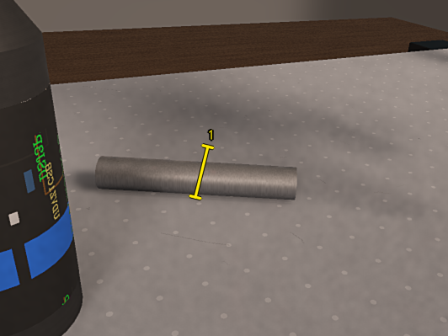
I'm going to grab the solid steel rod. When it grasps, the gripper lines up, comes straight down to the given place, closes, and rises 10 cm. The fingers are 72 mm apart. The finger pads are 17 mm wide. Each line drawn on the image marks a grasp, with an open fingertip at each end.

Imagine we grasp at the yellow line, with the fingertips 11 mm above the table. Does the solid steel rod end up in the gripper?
Yes
